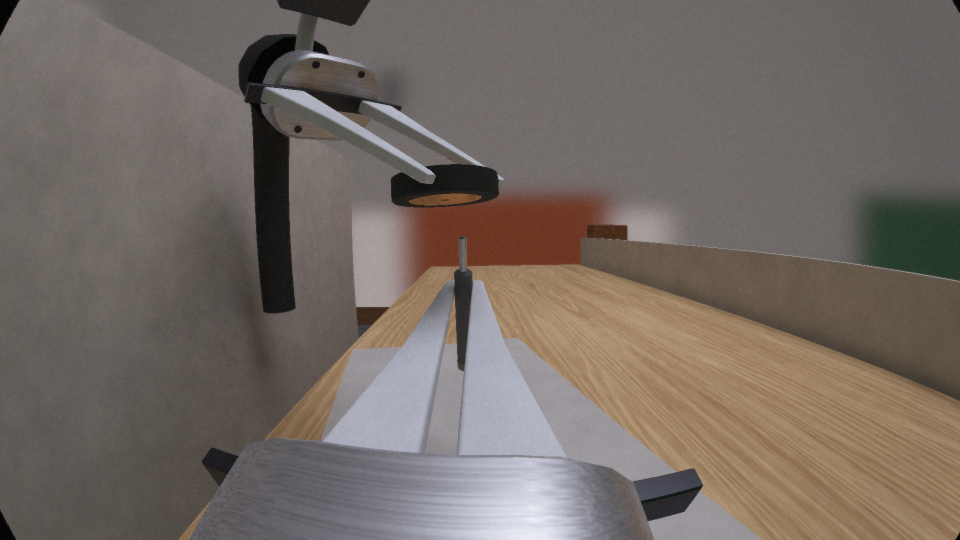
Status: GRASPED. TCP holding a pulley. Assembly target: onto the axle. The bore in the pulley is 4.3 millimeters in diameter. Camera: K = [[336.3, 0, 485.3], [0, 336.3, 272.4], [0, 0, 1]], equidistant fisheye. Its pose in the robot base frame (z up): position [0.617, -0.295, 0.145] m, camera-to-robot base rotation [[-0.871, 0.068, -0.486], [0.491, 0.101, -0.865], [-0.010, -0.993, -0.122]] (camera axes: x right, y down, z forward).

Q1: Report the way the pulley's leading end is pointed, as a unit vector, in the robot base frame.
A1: [-0.02, 0.07, -1.00]
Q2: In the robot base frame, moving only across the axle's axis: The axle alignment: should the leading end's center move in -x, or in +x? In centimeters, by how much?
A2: -x, 0.86 cm
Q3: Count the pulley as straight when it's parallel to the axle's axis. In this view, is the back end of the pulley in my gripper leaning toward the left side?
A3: Yes
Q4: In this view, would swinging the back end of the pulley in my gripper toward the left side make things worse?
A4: Yes
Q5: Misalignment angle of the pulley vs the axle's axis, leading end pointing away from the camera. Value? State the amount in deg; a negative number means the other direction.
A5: -22
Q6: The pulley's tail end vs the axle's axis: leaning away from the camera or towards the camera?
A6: away
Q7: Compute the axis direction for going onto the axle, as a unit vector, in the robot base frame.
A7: [-0.14, -0.29, -0.95]
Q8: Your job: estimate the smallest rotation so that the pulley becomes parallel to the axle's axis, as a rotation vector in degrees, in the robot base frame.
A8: [-21, 7, 1]
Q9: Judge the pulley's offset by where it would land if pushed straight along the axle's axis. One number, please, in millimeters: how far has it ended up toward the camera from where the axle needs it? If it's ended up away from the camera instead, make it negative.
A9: +5.3 mm
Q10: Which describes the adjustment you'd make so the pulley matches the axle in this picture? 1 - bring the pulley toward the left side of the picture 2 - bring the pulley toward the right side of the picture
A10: 2
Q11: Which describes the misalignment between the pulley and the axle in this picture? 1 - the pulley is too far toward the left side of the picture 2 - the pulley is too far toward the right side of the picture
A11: 1
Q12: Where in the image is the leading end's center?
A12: (445, 200)
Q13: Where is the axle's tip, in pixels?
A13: (462, 236)
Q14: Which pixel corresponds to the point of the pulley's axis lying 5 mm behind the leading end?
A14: (444, 188)
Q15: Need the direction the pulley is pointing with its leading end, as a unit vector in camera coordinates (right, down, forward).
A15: [0.06, 1.00, 0.07]
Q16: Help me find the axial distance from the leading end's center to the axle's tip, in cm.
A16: 1.80 cm
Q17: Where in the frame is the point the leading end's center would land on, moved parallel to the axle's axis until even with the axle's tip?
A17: (446, 240)
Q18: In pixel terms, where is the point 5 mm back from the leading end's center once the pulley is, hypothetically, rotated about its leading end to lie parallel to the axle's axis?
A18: (445, 188)
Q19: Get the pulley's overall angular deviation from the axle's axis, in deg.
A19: 22°
